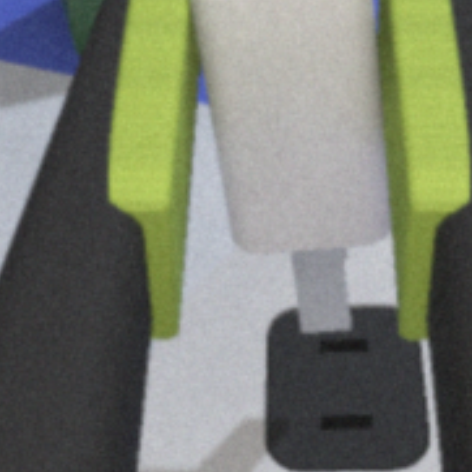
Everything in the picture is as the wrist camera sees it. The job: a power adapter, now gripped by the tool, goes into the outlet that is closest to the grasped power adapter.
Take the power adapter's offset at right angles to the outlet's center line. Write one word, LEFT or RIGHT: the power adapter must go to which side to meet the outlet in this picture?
RIGHT
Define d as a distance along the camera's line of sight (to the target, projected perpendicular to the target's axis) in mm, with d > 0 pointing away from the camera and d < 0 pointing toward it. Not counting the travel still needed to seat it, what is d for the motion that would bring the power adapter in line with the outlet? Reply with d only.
-0.7
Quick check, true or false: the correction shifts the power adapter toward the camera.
True
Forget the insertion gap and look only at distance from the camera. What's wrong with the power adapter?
Too far from the camera.
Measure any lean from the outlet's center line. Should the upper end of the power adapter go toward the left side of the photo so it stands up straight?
No
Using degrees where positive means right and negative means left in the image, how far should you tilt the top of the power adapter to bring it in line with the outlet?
4.0°
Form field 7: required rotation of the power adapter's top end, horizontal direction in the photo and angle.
Right, 4.0°
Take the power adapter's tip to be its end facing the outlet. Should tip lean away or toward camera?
away
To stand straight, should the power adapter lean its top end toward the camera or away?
toward
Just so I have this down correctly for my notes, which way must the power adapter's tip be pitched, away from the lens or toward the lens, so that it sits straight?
Away
